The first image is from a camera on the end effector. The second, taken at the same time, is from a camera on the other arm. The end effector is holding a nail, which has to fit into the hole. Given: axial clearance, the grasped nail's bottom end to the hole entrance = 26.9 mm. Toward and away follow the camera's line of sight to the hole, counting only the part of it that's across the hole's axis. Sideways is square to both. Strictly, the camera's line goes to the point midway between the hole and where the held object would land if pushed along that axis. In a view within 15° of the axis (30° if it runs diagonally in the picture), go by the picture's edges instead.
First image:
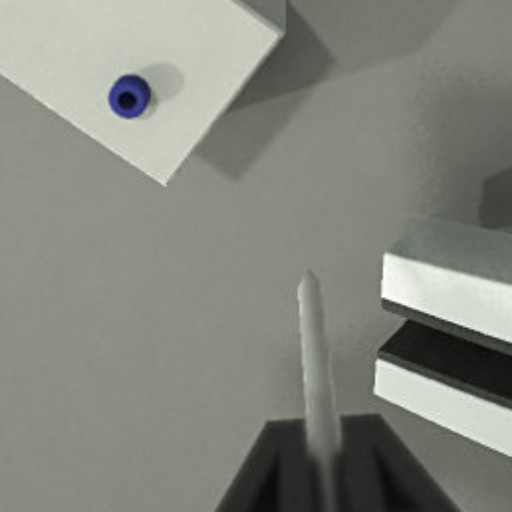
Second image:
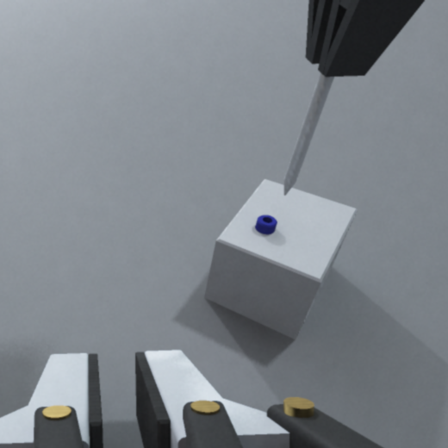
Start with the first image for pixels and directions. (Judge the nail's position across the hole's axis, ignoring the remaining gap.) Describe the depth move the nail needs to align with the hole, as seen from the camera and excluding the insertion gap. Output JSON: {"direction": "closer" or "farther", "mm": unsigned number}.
{"direction": "closer", "mm": 3.4}

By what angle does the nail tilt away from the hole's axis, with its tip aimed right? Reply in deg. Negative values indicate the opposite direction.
0

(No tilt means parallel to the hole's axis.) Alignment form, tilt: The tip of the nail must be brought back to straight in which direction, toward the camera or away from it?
The tip must be brought back 2° toward the camera.

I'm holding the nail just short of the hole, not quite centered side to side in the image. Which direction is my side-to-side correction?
Leftward.

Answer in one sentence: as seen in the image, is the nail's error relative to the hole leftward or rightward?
Its error is rightward.
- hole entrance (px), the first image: (127, 100)
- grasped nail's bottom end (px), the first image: (308, 269)
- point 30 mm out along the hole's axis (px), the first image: (69, 203)
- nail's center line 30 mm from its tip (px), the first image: (326, 478)
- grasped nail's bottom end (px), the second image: (284, 195)
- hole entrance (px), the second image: (267, 219)
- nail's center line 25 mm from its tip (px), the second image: (325, 80)
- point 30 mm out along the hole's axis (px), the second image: (295, 125)
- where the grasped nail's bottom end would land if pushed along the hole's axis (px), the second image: (257, 282)
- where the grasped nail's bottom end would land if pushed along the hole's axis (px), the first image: (303, 164)
